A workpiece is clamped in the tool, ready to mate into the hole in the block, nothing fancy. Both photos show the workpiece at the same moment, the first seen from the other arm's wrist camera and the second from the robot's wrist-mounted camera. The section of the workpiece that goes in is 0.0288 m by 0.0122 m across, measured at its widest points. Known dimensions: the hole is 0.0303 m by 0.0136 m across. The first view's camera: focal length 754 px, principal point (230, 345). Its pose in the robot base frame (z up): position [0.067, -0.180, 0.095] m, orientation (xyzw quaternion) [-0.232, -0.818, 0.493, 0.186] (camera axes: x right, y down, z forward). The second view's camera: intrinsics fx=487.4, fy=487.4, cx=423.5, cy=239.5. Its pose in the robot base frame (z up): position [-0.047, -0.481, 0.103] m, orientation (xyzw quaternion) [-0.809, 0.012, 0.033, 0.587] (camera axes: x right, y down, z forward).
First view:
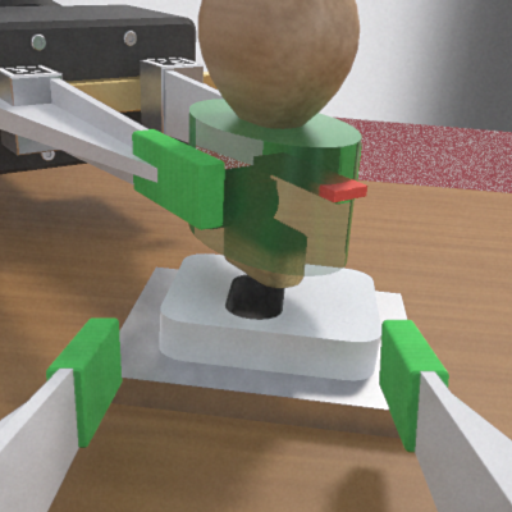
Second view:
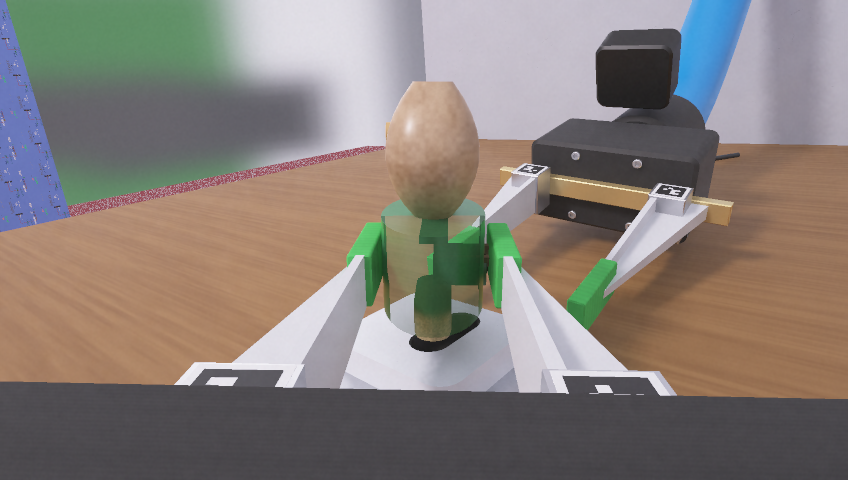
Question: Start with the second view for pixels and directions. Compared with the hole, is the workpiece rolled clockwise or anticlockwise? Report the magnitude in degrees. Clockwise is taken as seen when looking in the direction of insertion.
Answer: 38.9° anticlockwise
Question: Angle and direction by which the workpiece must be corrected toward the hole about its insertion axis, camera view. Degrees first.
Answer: 38.9° clockwise
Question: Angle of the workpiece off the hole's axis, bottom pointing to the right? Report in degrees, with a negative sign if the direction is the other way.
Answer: -3.4
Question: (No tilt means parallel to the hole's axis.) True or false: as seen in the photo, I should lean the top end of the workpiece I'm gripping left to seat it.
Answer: True
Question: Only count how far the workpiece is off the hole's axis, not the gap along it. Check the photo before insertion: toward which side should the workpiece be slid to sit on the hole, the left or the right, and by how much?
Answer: The right, 4 mm
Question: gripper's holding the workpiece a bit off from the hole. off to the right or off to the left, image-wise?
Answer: to the left
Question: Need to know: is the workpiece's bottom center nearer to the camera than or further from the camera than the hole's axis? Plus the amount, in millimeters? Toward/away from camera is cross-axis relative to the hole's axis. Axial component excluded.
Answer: 4 mm nearer
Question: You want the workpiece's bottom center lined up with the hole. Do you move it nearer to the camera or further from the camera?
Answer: Further
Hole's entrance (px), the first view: (256, 295)
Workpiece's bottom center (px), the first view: (262, 268)
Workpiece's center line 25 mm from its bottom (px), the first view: (267, 177)
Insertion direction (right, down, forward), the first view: [-0.08, 0.89, 0.44]
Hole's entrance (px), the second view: (445, 330)
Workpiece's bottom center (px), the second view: (433, 321)
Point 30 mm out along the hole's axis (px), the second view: (440, 251)
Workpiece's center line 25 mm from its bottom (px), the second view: (433, 253)
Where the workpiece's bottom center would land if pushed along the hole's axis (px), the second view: (434, 336)
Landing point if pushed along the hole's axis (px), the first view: (260, 288)
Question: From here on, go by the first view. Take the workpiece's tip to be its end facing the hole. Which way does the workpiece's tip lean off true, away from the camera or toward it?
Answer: Away
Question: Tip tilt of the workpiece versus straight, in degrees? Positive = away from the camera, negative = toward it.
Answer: +2.6°
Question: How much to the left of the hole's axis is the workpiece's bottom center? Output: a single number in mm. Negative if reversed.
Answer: -1
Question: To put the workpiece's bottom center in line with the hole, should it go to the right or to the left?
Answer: Left
